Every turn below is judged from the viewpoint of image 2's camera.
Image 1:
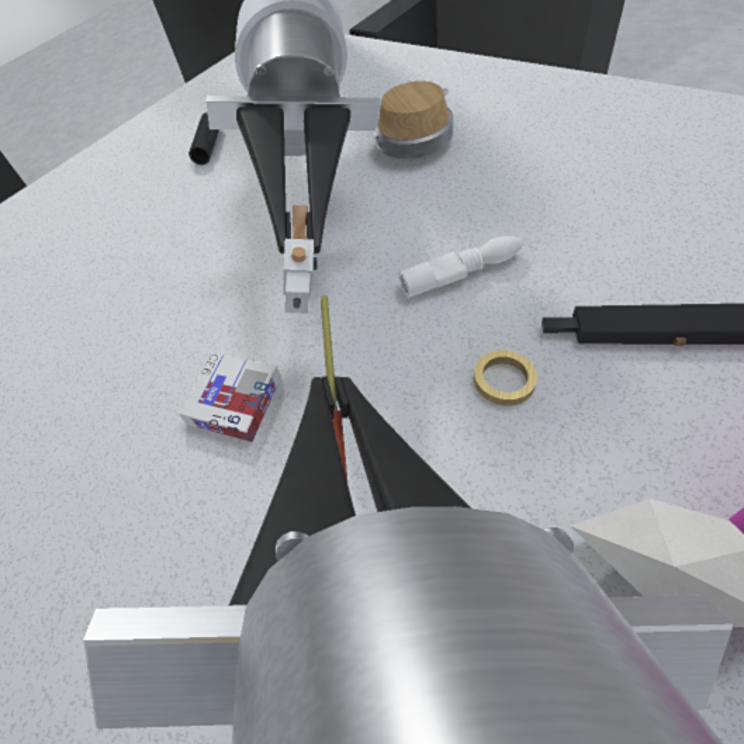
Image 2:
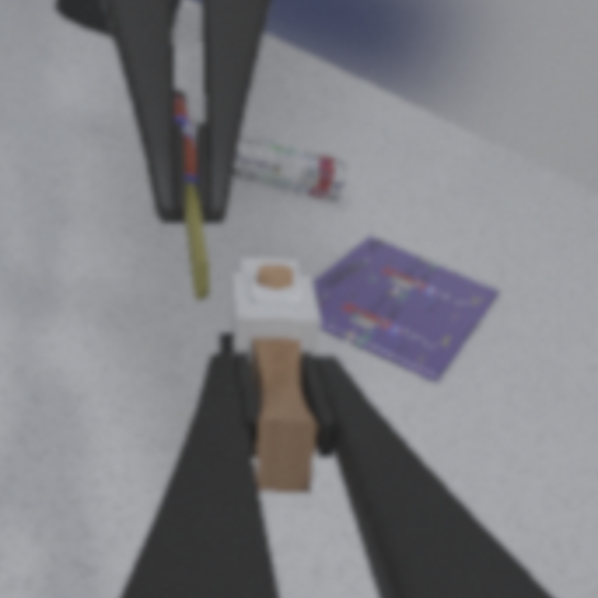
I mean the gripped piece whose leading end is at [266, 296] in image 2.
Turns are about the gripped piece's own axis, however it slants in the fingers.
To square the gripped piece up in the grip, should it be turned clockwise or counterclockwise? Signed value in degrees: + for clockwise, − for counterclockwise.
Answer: 0.0
